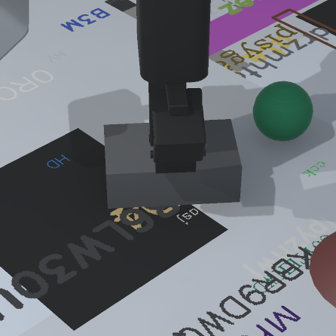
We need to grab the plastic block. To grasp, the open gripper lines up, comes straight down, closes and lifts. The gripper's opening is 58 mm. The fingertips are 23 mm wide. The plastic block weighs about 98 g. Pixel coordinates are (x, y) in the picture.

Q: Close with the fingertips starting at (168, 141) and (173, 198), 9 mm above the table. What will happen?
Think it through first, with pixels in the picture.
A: Way in: clear.
The fingers overlap it by 18 mm from their tips.
Width at the pads: 50 mm
Once gripped, the pads press on it head-on.
Weight: about 98 g
Center of mass: (170, 162), 1 mm horizontally from the middle of where it's gripped
The pads can hold that.
Answer: It's held firmly, and lifts cleanly.
